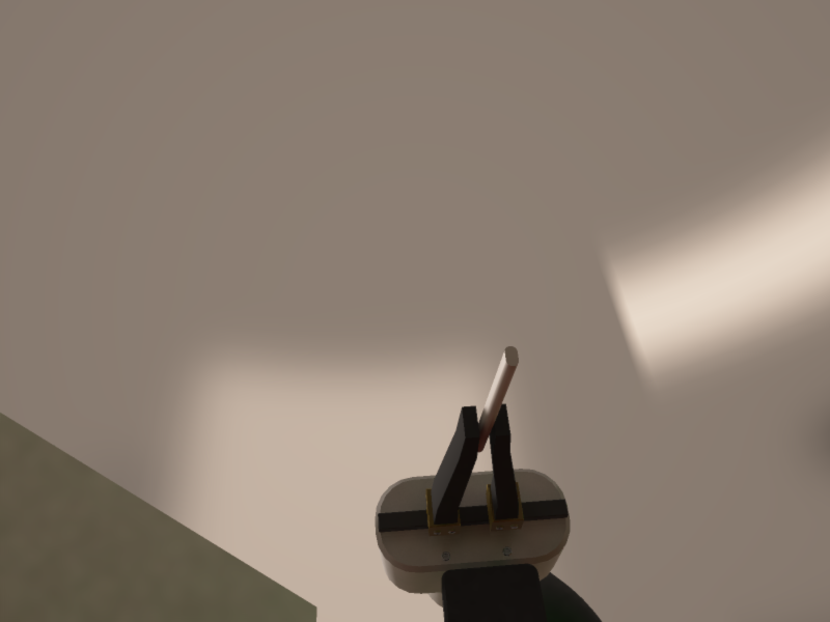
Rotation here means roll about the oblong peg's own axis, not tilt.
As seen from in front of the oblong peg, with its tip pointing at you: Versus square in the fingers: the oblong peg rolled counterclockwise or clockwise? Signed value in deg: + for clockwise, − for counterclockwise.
2
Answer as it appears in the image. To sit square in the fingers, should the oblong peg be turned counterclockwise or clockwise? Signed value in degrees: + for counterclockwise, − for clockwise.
2
